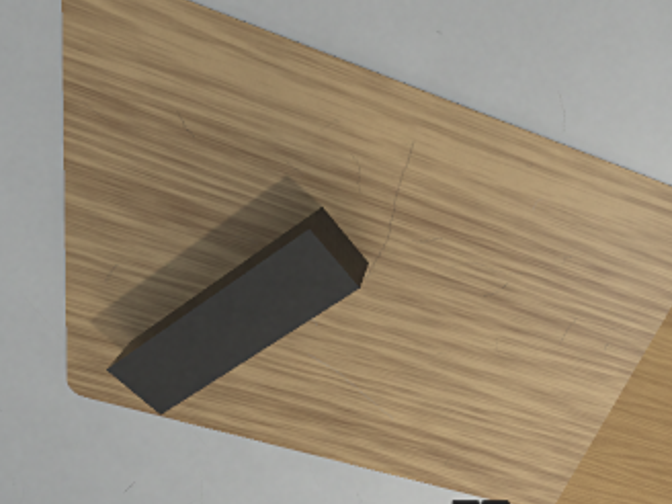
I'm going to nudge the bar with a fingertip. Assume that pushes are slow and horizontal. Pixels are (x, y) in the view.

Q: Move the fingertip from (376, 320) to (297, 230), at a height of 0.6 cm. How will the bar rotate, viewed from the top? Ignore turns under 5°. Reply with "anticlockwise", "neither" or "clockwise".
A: anticlockwise
